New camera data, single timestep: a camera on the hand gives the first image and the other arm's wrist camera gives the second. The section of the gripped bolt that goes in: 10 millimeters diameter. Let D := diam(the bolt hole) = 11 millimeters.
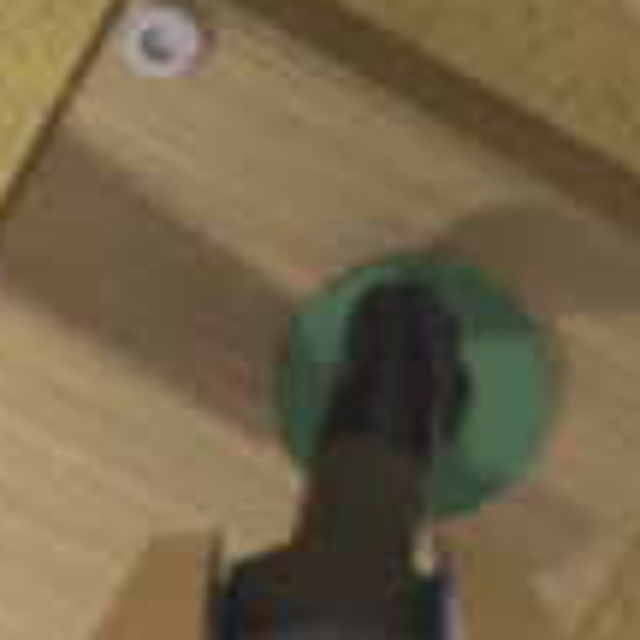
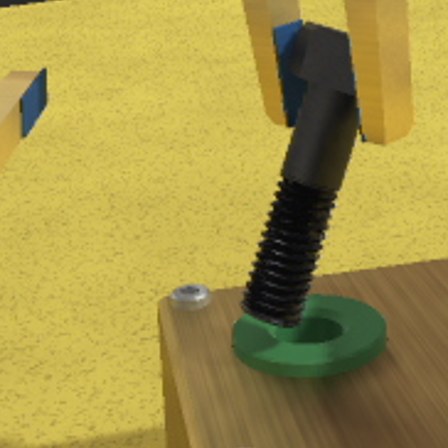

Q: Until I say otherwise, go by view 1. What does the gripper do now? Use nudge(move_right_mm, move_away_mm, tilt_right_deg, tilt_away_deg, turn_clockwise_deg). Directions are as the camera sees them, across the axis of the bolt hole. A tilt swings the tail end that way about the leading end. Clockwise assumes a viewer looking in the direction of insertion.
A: nudge(0.5, 8.4, 8, -20, 0)
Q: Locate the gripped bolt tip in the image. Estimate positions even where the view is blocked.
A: (405, 320)
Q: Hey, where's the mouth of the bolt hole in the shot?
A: (411, 397)
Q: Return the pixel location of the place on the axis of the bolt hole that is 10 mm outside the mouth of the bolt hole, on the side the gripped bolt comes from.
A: (411, 434)
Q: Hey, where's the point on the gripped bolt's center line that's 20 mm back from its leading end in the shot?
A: (370, 471)
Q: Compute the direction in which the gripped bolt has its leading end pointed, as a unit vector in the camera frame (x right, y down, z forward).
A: [0.16, -0.56, 0.81]
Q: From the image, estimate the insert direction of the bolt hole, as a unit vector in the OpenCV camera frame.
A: [0.03, -0.25, 0.97]
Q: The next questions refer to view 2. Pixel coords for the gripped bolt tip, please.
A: (269, 315)
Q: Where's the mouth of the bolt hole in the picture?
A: (308, 325)
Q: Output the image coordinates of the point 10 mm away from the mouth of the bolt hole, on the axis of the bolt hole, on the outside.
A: (305, 264)
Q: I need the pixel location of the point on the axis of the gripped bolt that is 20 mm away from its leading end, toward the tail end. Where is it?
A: (307, 189)
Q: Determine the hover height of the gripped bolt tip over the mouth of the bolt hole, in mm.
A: 4.7
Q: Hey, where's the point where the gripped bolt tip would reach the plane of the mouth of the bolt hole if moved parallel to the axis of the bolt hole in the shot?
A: (270, 344)
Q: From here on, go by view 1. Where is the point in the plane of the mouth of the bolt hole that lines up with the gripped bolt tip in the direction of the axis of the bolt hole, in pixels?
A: (405, 305)
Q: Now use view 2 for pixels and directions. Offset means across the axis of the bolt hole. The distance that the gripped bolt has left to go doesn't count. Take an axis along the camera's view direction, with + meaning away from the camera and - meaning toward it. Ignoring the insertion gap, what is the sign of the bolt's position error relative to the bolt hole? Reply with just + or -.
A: -
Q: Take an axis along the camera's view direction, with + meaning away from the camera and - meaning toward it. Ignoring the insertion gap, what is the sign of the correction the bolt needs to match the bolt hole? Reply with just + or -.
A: +
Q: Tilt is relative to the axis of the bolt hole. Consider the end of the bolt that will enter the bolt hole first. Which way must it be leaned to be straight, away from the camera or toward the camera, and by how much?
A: Away from the camera, 7.6°
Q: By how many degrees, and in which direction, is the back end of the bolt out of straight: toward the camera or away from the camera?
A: 7.6°, away from the camera
